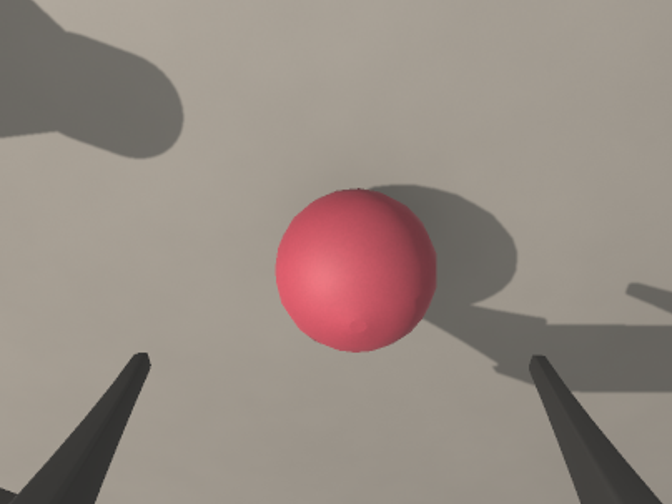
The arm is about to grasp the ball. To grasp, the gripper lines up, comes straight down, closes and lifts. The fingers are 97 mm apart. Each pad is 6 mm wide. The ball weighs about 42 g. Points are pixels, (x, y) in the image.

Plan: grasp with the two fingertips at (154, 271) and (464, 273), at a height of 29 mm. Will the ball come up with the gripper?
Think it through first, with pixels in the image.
Way in: clear.
The fingers overlap it by 22 mm from their tips.
Width at the pads: 50 mm
Once gripped, the pads press on it about 10° from head-on.
Weight: about 42 g
Center of mass: (356, 268), 1 mm horizontally from the middle of where it's gripped
The pads can hold that.
Answer: Yes.
